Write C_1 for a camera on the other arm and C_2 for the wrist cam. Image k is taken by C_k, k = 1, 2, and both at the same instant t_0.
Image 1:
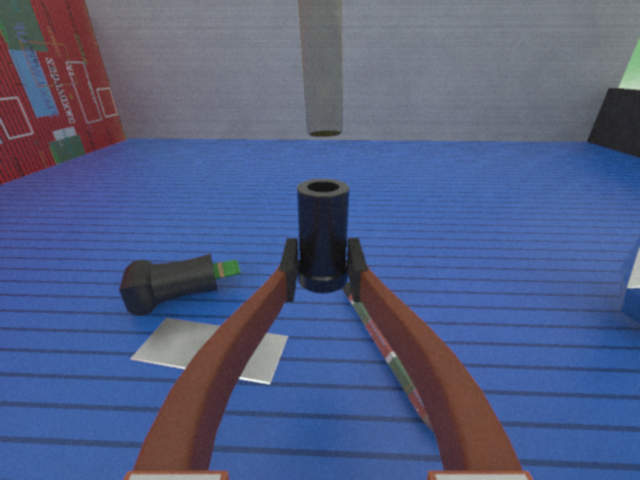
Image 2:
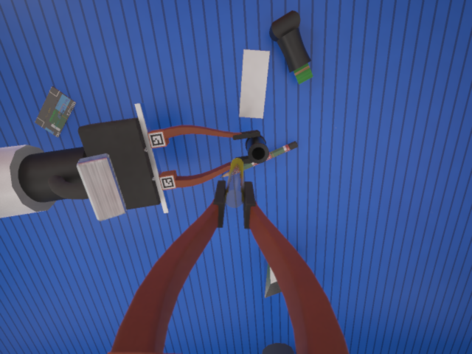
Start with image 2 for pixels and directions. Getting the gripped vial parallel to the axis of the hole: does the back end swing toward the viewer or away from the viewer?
away
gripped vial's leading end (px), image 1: (325, 133)
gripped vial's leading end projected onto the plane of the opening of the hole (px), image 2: (237, 156)
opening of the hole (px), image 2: (258, 153)
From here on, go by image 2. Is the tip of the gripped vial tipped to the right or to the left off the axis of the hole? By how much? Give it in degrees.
0°
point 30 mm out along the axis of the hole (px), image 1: (323, 110)
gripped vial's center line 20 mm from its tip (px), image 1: (322, 61)
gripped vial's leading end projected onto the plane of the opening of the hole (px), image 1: (324, 207)
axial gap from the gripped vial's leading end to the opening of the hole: 25.9 mm
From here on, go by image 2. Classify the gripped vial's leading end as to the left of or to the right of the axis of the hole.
left
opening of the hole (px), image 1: (323, 186)
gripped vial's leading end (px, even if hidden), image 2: (237, 163)
